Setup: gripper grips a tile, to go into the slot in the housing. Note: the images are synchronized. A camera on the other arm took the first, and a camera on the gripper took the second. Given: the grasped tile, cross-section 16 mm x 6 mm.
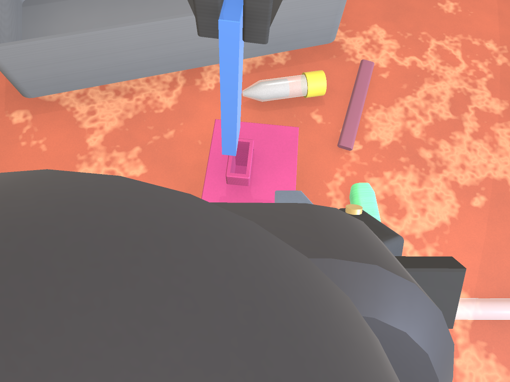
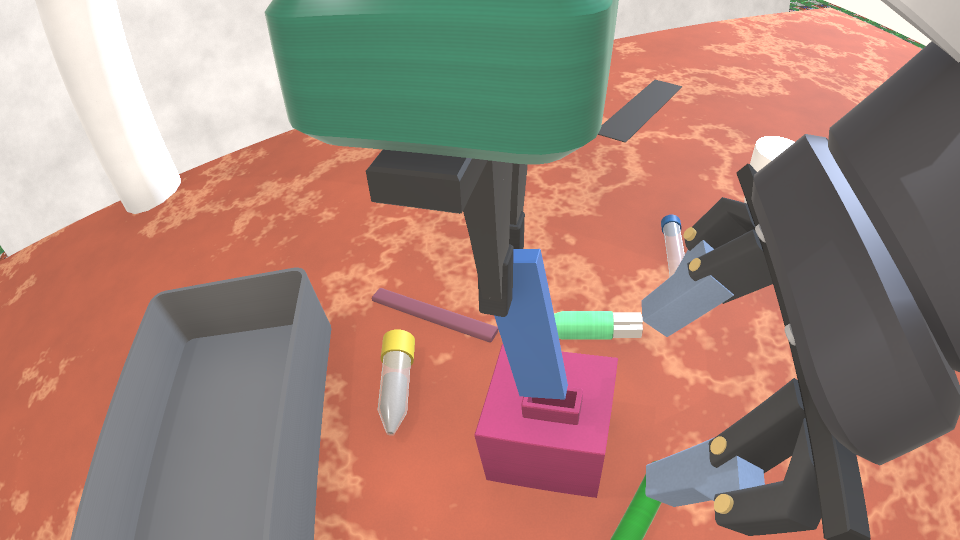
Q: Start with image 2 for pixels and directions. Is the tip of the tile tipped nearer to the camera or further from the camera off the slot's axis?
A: Nearer
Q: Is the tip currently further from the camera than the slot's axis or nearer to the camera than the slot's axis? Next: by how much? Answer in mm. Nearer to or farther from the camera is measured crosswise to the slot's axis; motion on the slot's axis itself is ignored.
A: 3.5 mm nearer
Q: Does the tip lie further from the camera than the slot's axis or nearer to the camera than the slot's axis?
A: Nearer
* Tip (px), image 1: [231, 141]
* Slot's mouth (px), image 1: [240, 157]
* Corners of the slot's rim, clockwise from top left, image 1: [234, 140], [249, 142], [245, 174], [230, 172]
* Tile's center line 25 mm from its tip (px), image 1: [231, 98]
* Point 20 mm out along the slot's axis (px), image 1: [239, 132]
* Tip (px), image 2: [543, 391]
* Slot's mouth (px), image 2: [552, 397]
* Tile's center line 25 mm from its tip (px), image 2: [532, 344]
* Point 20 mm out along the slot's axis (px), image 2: [551, 364]
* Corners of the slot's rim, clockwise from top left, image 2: [531, 385], [577, 391], [574, 408], [526, 402]
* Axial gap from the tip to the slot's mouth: 9.6 mm
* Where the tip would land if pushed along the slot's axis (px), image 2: [544, 405]
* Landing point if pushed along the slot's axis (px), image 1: [232, 152]
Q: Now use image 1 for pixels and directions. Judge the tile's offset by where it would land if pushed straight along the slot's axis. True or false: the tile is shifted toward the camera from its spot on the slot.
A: False
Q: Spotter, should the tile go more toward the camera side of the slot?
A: Yes
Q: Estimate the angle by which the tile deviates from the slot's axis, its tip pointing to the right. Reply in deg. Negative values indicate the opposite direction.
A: -2.6
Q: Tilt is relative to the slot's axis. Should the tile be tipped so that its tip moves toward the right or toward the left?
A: Its tip should move toward the right.
